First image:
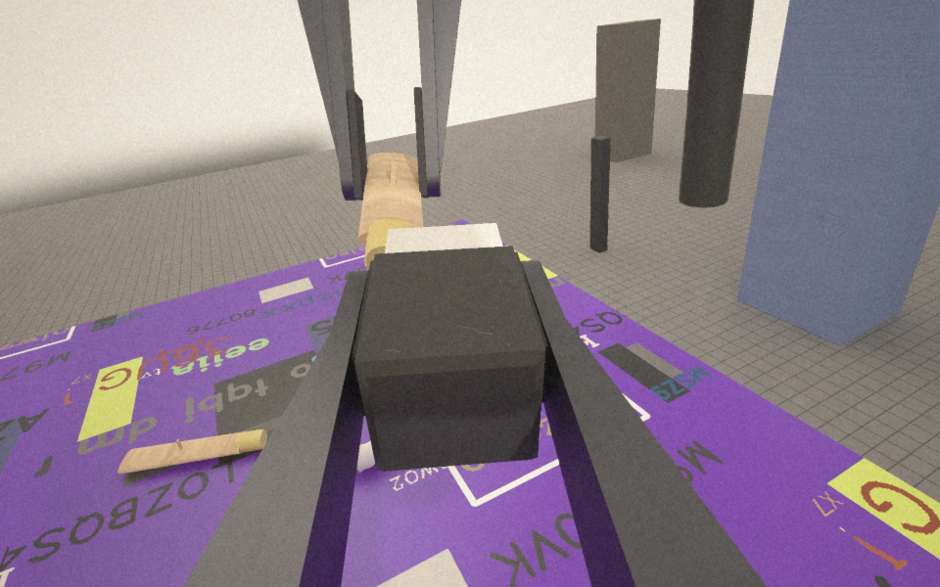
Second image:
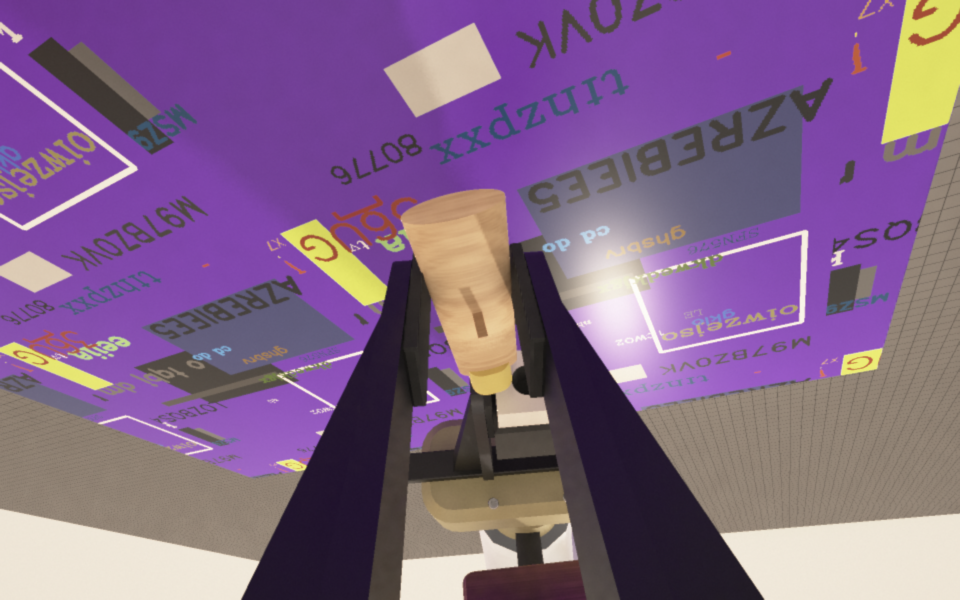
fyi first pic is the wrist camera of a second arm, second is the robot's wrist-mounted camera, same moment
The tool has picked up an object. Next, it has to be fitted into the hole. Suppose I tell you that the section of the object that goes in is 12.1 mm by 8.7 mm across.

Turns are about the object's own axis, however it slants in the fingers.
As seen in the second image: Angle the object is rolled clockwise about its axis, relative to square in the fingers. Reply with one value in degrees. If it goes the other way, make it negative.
-8
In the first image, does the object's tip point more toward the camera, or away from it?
Toward
